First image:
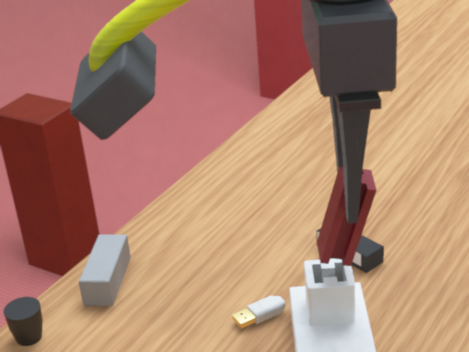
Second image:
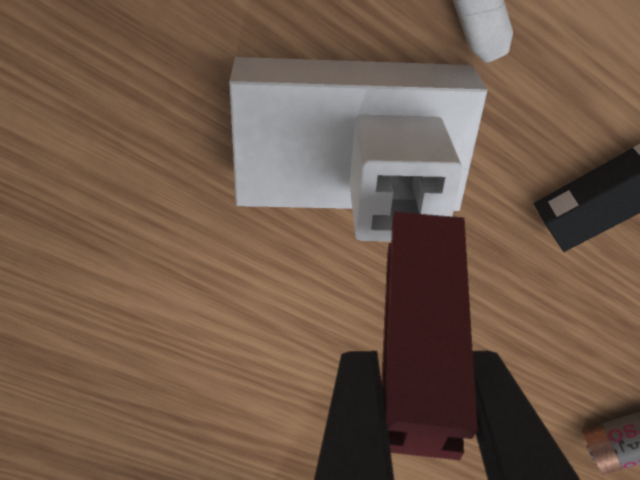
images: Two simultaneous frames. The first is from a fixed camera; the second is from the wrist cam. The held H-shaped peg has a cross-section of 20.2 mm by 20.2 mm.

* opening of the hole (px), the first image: (329, 272)
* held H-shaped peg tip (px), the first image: (333, 254)
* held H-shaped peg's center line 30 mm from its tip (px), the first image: (344, 218)
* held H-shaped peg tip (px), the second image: (423, 236)
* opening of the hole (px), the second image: (407, 204)
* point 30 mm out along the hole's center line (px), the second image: (422, 267)
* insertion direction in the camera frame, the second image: [-0.02, -0.61, 0.79]
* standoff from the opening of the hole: 11.6 mm
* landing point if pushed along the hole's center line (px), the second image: (417, 214)
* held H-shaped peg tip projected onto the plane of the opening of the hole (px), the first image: (334, 268)
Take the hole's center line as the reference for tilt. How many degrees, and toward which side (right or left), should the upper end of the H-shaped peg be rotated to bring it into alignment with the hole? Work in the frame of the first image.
14.4° to the left
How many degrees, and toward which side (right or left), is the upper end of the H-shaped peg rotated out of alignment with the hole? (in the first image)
14.4° to the right
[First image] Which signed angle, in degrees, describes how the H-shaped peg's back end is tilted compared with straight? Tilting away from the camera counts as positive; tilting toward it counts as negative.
-5.7°
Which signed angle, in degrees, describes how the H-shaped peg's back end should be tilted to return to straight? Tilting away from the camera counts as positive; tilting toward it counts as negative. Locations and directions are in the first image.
+5.7°
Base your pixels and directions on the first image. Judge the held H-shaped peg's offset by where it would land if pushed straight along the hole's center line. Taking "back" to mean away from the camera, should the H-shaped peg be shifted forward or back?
forward
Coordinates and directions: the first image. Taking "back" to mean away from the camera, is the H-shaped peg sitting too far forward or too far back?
too far back
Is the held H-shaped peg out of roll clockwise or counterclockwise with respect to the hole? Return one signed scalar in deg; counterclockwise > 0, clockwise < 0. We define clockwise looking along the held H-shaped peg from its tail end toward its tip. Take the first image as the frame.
+1.5
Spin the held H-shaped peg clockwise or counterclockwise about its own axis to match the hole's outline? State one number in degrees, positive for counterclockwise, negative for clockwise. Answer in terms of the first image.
-1.5
